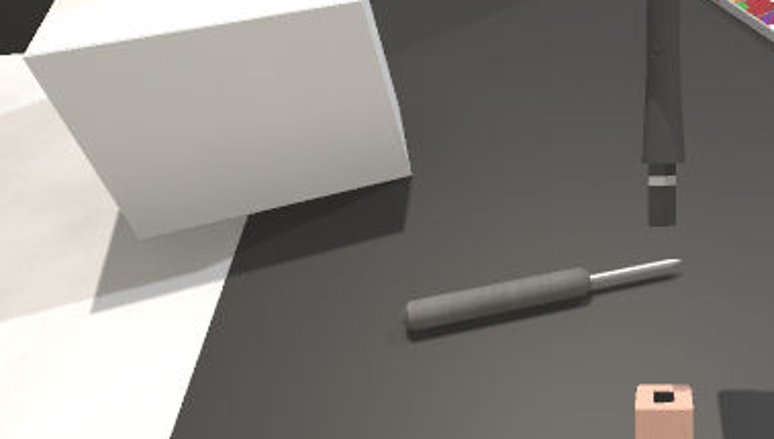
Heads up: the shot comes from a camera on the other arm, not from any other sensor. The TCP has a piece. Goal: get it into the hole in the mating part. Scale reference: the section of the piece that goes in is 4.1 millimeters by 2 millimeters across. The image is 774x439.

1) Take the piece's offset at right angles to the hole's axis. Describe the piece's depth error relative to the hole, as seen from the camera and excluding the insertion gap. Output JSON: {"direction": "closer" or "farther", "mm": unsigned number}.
{"direction": "closer", "mm": 1.3}
